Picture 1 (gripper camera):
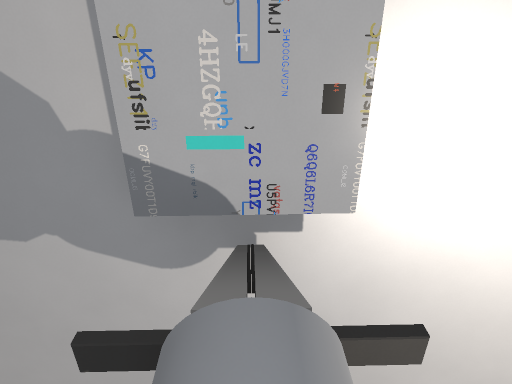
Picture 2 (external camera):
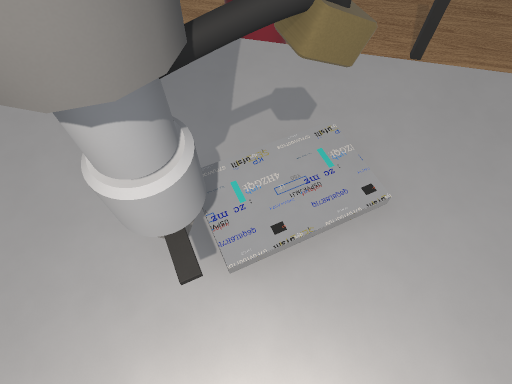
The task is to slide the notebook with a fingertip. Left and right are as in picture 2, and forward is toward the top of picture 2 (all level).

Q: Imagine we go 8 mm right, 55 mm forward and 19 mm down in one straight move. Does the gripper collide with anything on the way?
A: Yes.
